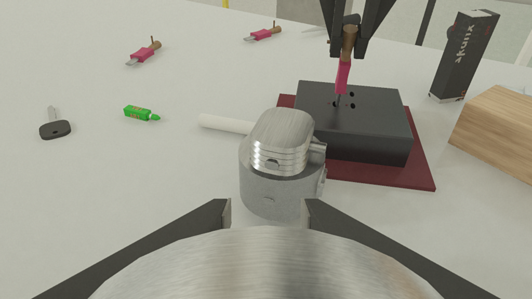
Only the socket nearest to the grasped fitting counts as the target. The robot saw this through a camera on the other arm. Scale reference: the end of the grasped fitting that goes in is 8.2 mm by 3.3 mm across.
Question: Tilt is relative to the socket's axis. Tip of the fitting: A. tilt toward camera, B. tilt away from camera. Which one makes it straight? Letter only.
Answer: A
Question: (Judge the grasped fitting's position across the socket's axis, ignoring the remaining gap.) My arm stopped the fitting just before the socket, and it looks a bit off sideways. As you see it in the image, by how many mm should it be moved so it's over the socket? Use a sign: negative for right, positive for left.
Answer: +1.9 mm
